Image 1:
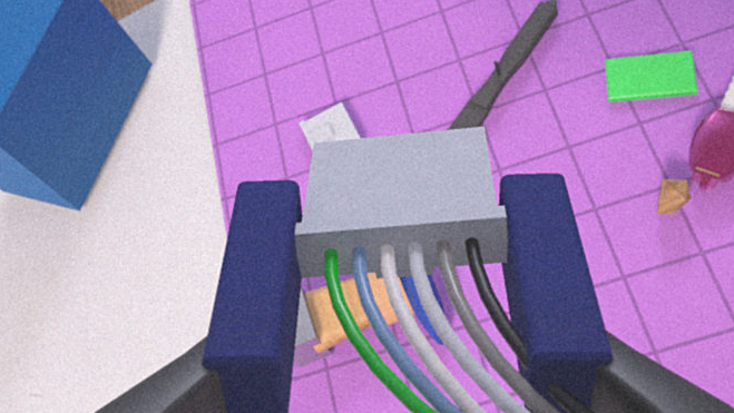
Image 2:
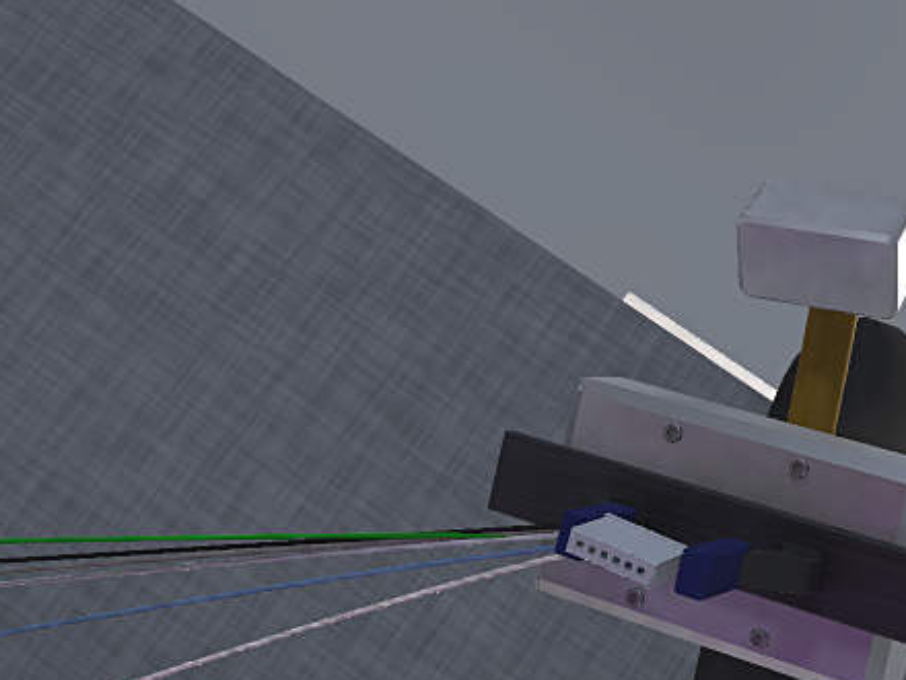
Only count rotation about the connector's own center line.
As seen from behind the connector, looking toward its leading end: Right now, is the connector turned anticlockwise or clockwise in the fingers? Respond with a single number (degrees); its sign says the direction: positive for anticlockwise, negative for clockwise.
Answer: 5
